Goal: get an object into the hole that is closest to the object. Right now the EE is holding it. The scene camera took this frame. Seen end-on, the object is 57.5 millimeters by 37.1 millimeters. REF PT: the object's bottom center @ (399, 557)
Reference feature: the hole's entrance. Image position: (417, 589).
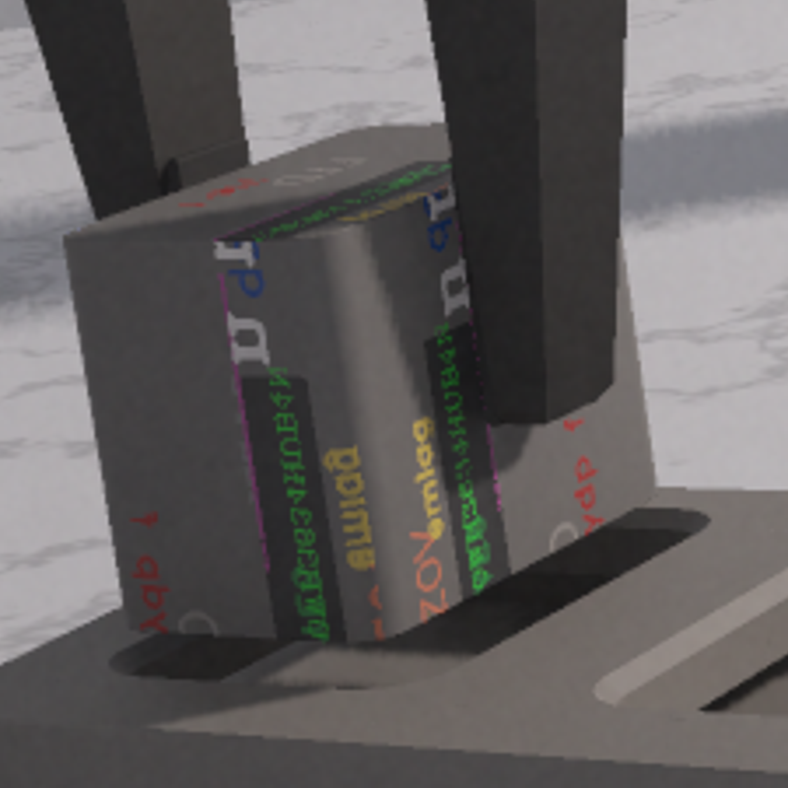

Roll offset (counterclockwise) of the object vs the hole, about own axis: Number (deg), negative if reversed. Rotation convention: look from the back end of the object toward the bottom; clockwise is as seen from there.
0
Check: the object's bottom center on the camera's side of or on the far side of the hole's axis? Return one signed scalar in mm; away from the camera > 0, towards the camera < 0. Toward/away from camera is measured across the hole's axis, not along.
-1.1
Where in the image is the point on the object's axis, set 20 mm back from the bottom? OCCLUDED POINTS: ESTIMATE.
(373, 385)
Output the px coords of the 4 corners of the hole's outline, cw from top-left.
(100, 667), (427, 505), (715, 514), (406, 686)
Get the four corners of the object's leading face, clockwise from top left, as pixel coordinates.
(108, 630), (414, 480), (674, 488), (382, 645)
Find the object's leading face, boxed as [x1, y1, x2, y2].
[108, 480, 674, 645]
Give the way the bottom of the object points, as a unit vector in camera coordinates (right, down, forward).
[0.13, 0.97, 0.19]
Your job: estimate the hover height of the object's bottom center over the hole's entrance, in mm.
4.2
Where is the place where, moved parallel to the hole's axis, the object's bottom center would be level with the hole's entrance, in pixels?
(404, 593)
